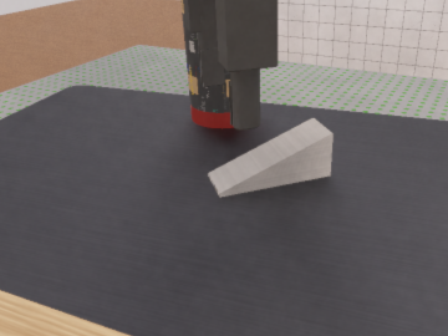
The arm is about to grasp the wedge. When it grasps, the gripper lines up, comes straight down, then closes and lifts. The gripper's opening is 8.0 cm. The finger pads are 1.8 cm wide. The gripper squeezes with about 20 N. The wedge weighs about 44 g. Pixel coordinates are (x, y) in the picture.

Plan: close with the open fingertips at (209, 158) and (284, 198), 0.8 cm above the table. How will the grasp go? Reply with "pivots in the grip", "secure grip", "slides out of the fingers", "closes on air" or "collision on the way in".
slides out of the fingers
